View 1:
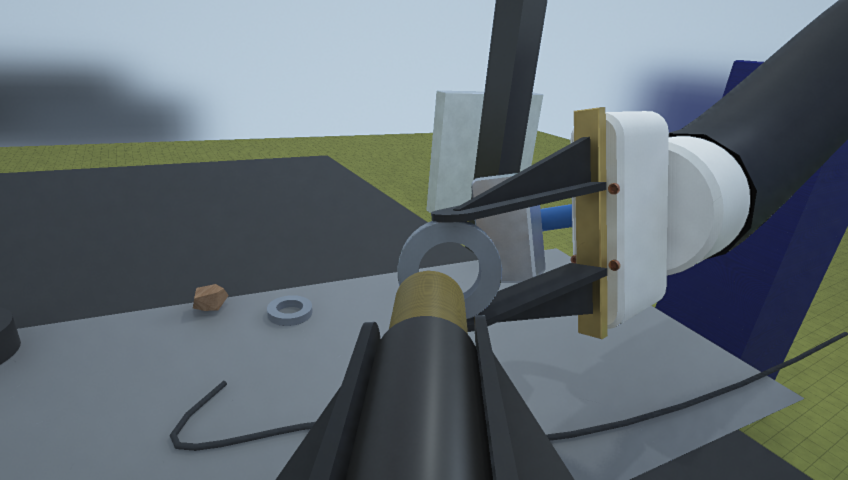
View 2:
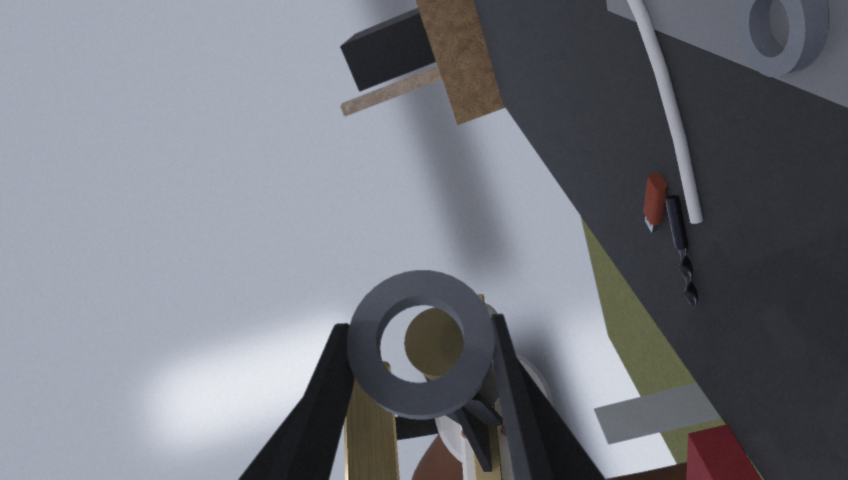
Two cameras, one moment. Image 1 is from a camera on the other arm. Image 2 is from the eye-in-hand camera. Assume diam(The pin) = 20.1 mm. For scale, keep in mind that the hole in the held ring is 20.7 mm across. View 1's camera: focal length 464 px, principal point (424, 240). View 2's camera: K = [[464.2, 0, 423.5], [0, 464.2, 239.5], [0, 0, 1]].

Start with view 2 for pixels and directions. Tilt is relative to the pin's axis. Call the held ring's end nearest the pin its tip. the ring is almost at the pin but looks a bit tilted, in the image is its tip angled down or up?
its tip is angled down.
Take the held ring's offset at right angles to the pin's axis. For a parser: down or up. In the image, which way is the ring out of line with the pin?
down
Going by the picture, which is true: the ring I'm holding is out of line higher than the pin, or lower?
lower
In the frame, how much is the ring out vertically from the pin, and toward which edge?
6.1 mm, toward the bottom edge
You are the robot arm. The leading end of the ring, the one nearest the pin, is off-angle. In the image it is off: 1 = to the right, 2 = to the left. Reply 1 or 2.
2
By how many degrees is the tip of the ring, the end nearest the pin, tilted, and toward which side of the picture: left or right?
8.7° to the left
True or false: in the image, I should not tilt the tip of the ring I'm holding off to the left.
True
